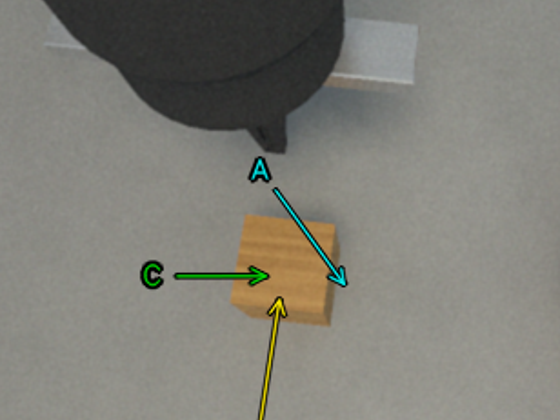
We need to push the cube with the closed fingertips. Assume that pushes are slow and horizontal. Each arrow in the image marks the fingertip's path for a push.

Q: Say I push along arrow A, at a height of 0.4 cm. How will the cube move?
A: It slides, and turns clockwise by about 35° (seen from above).
